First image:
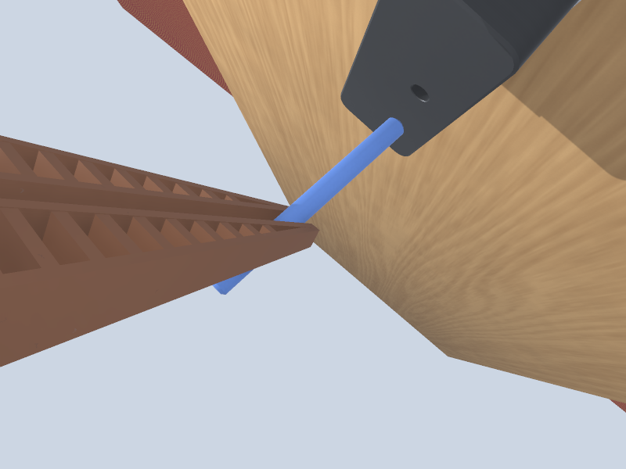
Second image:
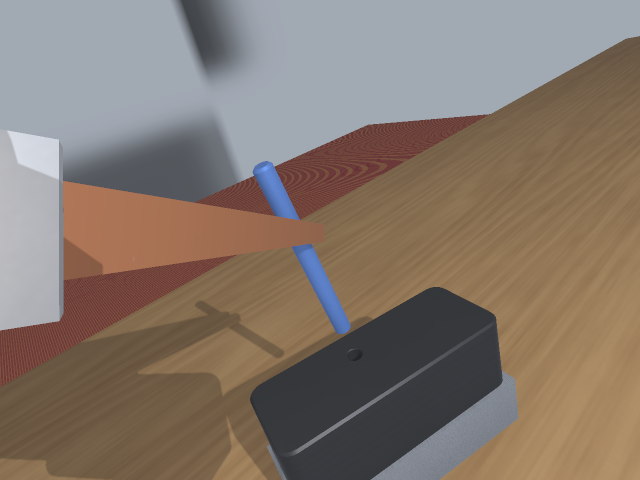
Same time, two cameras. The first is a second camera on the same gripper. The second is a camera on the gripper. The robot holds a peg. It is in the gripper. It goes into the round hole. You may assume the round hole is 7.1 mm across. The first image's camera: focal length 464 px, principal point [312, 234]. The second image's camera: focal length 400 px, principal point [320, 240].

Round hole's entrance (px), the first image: [419, 93]
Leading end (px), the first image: [397, 124]
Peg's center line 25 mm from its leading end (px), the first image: [343, 172]
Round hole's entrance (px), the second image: [354, 354]
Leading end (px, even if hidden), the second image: [343, 328]
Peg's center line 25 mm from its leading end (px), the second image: [321, 285]
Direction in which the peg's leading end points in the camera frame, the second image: [0.36, 0.77, 0.53]
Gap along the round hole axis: 13.3 mm
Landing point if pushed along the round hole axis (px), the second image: [351, 354]
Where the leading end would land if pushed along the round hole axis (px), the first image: [423, 95]
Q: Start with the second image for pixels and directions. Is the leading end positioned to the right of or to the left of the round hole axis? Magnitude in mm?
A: 1.3 mm left
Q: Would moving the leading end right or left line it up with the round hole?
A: Right
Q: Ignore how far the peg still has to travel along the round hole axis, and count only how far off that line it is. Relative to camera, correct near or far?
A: Near
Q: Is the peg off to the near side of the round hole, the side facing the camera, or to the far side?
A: far
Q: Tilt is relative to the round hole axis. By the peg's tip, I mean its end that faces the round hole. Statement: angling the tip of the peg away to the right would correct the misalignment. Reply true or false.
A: false
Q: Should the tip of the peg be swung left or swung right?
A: It should be swung left.
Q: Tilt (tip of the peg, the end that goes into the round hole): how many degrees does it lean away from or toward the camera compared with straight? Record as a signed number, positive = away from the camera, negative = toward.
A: 9.0°
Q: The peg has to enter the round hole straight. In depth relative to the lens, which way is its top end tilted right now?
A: Toward the lens
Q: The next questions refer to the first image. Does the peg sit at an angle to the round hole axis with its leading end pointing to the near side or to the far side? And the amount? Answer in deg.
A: 9.9° to the far side
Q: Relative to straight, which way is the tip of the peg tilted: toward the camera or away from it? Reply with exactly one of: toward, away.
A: away
